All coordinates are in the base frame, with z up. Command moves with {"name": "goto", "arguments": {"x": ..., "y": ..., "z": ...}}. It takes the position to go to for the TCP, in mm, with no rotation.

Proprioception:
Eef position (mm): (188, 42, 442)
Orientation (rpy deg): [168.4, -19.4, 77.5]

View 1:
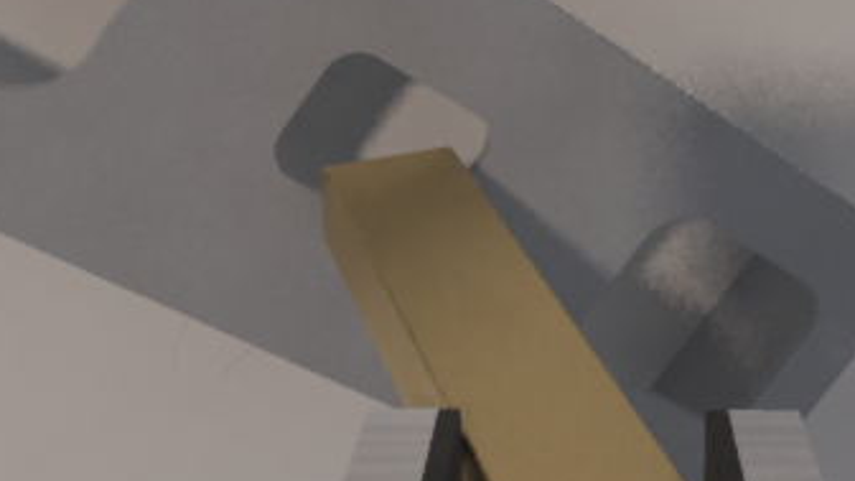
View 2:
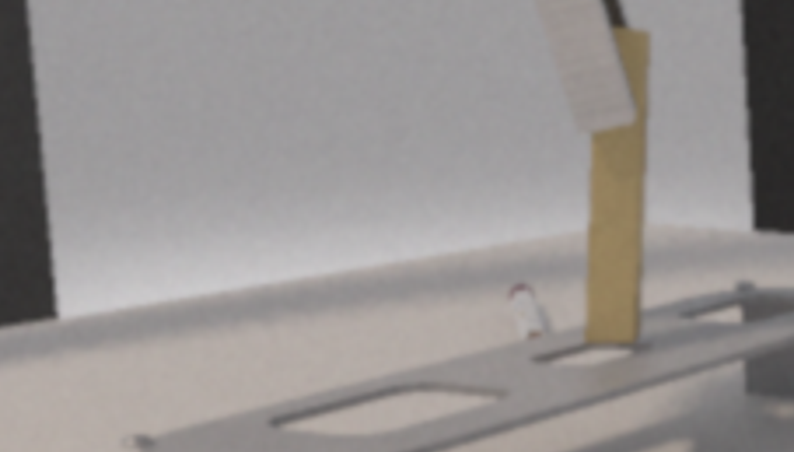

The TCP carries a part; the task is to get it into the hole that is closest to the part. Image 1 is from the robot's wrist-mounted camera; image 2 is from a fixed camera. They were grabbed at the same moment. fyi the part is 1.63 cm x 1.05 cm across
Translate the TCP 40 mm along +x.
{"name": "goto", "arguments": {"x": 228, "y": 42, "z": 442}}
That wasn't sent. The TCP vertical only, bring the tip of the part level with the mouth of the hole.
{"name": "goto", "arguments": {"x": 188, "y": 42, "z": 439}}
